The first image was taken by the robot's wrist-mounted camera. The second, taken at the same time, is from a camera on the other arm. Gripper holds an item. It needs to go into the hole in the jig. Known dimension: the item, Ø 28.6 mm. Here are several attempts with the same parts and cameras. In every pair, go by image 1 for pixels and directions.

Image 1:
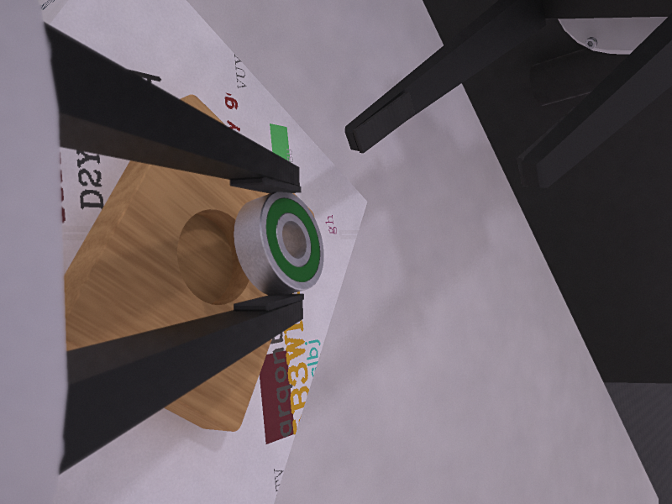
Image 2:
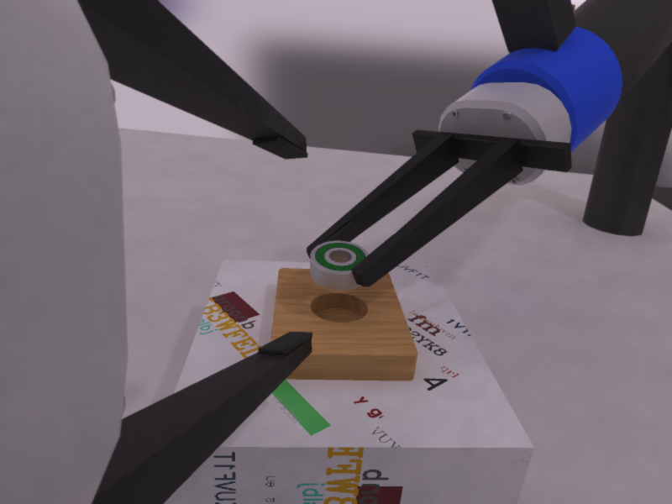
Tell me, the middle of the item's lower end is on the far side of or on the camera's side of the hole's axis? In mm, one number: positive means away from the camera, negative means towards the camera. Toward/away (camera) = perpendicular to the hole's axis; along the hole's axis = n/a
+2.1
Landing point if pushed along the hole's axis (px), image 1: (222, 255)
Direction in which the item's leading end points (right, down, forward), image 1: [-0.82, 0.24, 0.52]

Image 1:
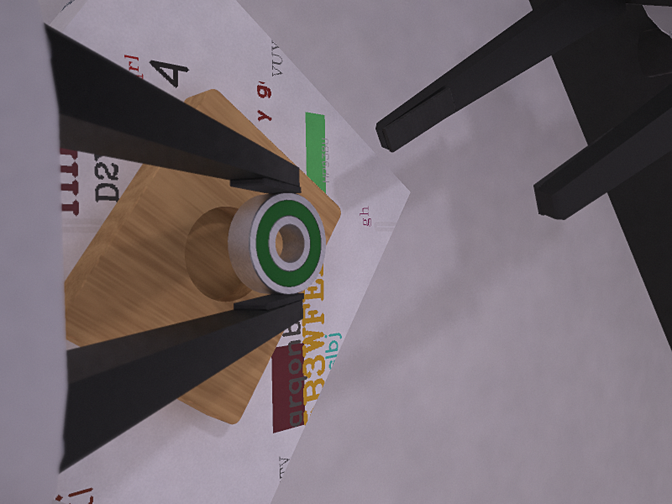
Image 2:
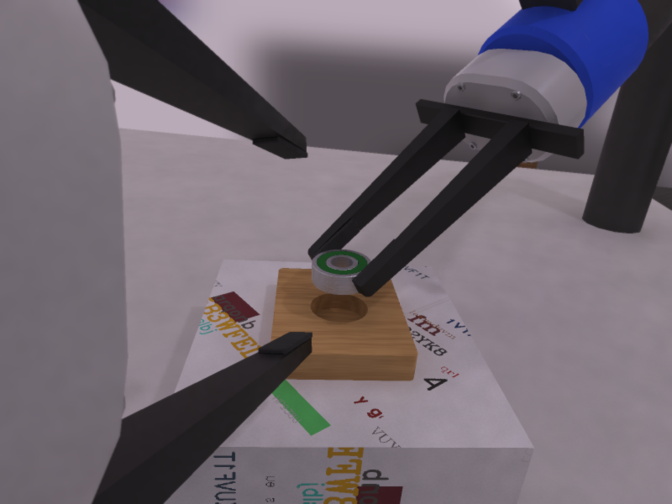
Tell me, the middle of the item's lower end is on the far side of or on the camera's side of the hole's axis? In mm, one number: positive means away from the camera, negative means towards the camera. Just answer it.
+2.5
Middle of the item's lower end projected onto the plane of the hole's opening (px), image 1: (234, 244)
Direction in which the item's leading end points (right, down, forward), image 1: [-0.72, 0.01, 0.70]

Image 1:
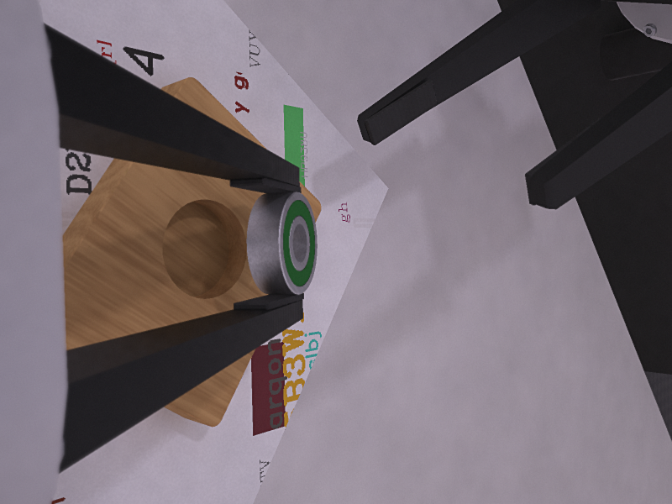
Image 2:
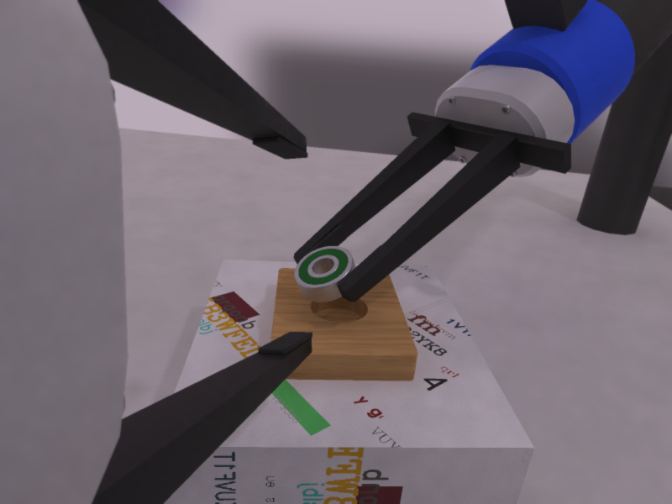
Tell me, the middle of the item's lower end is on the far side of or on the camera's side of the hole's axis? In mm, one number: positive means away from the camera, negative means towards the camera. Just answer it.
+8.7
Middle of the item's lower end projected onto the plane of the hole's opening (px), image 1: (231, 244)
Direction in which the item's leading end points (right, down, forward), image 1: [-0.95, 0.01, 0.31]

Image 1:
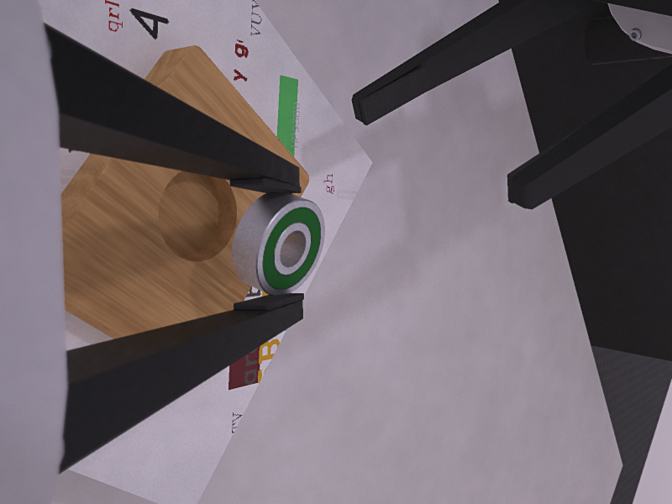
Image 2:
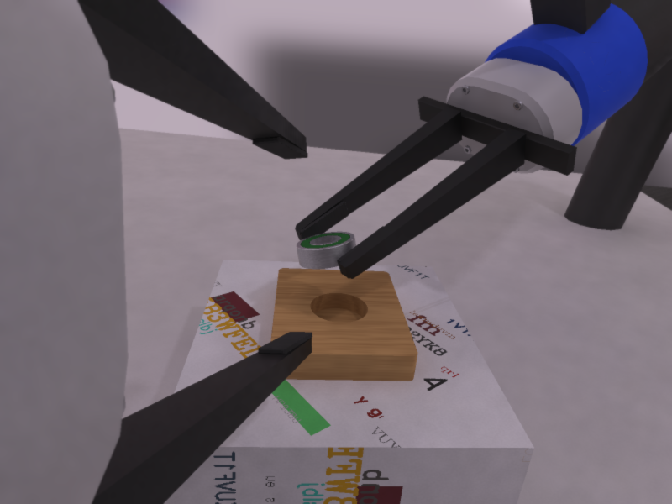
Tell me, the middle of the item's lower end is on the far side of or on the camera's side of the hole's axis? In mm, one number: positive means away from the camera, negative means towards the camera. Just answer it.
+5.4
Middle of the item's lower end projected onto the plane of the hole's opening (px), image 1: (212, 231)
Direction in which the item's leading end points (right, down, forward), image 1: [-0.78, -0.32, 0.53]
